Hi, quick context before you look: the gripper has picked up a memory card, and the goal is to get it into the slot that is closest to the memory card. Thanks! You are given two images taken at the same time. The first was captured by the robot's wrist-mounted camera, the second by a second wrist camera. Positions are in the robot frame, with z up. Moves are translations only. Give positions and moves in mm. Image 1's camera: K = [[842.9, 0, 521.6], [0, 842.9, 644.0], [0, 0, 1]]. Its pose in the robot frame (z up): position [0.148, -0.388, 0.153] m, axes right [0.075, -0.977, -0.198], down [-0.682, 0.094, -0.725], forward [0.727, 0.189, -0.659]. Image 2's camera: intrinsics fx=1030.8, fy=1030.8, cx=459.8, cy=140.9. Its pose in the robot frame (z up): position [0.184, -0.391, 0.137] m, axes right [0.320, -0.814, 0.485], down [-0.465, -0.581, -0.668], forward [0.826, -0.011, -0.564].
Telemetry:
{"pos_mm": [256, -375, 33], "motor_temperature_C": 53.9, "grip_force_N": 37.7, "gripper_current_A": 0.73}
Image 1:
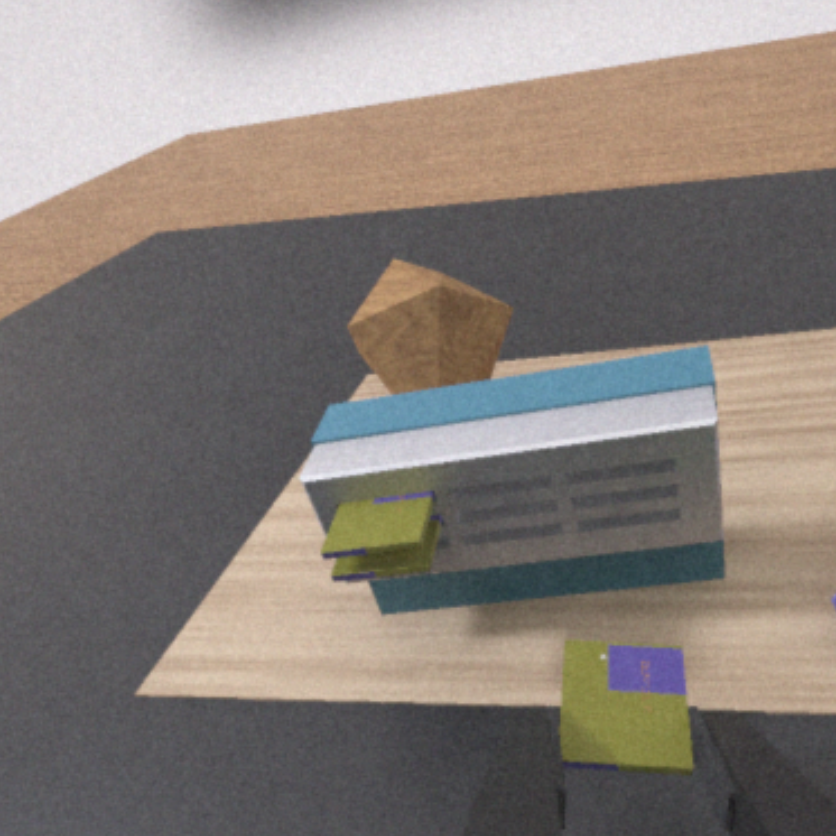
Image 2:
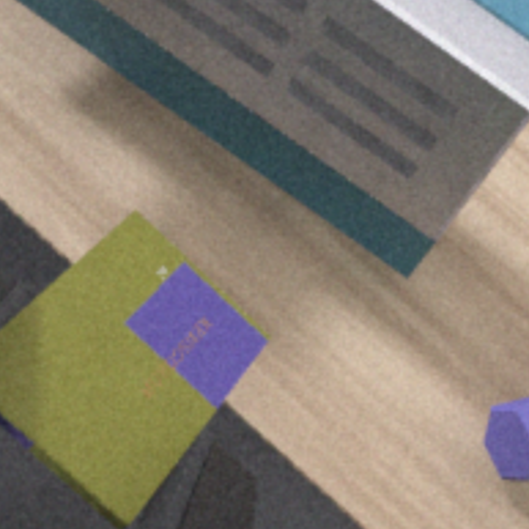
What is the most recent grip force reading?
37.7 N
